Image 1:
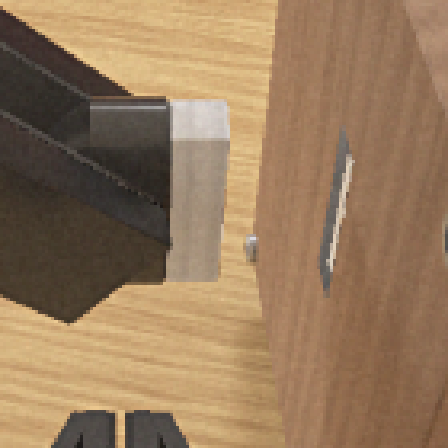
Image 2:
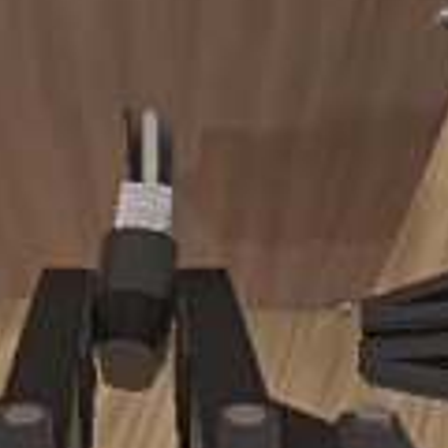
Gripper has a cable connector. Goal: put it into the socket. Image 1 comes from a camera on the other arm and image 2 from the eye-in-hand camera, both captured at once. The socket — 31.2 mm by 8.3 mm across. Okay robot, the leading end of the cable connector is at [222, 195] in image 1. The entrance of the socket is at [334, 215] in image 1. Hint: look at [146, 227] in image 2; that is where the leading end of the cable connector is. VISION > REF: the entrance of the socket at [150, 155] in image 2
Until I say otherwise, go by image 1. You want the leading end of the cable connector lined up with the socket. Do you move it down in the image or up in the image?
down
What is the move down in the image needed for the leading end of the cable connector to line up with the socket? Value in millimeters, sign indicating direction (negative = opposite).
3.8
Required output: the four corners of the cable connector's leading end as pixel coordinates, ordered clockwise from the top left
[227, 99], [230, 139], [218, 282], [215, 243]
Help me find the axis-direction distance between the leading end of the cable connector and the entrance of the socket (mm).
17.6
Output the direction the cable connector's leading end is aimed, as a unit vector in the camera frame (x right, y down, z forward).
[1.00, 0.00, 0.03]
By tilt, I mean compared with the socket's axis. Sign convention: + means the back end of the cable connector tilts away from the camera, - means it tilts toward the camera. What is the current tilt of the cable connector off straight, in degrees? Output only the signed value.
+2.9
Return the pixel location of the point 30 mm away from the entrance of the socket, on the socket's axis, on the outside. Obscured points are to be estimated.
[137, 225]
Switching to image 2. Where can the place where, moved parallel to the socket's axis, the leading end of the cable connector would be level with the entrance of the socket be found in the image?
[151, 138]
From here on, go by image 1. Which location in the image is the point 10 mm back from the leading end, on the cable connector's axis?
[154, 194]
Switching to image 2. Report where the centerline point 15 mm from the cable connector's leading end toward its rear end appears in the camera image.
[135, 309]
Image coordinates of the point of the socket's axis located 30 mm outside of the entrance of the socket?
[141, 309]
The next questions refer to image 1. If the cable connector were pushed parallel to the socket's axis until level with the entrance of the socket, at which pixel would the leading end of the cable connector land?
[339, 189]
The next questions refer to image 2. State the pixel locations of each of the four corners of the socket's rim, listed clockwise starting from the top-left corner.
[125, 107], [174, 109], [172, 197], [129, 195]
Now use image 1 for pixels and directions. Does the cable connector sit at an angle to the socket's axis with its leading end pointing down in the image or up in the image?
down
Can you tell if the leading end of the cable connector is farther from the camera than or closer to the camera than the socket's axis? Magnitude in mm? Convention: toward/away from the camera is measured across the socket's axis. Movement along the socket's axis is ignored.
4.4 mm closer
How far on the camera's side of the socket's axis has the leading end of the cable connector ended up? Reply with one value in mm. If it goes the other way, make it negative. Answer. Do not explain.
4.4
